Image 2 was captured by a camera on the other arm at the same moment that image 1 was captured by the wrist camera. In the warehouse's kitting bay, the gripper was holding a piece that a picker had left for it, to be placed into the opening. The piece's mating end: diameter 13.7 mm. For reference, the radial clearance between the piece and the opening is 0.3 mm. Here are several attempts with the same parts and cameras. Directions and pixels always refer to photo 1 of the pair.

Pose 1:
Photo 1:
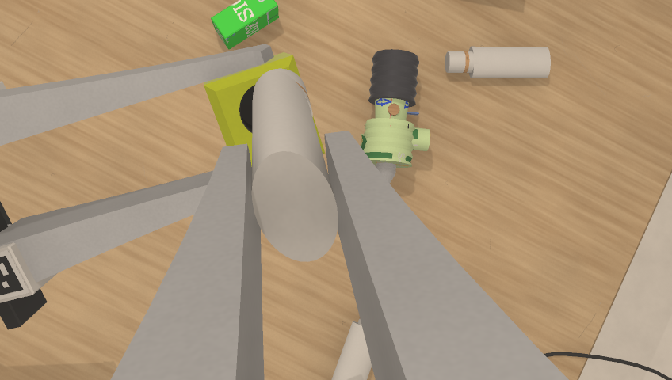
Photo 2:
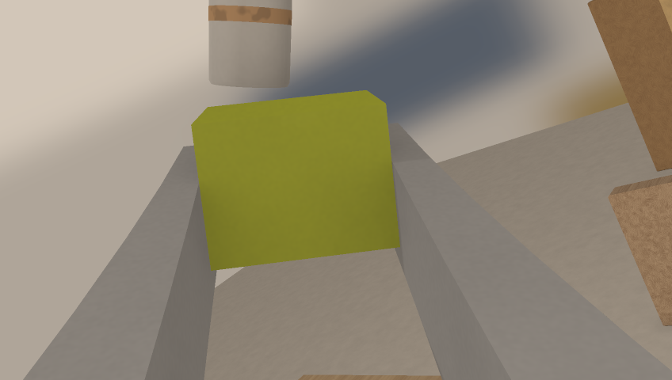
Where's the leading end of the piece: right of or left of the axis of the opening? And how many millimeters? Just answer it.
Right, 3.0 mm
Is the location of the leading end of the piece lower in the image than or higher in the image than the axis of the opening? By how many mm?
Higher, 4.5 mm

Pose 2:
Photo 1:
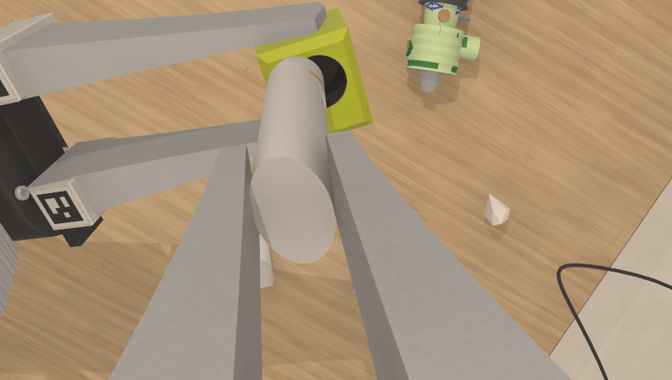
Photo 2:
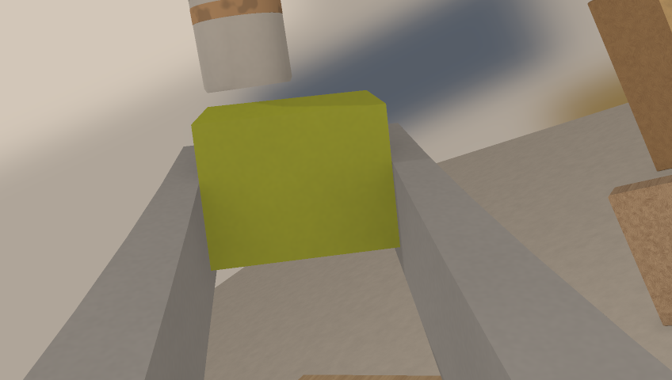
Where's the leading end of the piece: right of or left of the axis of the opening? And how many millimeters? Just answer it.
Left, 5.4 mm
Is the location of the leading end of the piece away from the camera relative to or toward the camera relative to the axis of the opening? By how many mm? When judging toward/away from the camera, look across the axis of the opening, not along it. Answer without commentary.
Toward, 2.7 mm

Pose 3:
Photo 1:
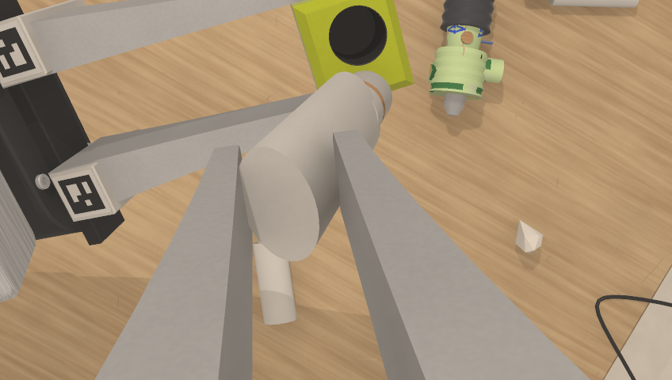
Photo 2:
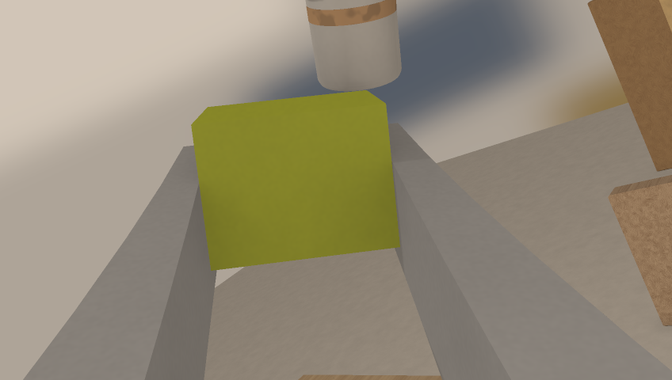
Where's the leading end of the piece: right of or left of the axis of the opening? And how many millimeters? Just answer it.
Right, 1.9 mm
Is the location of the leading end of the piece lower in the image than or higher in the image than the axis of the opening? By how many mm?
Lower, 14.9 mm
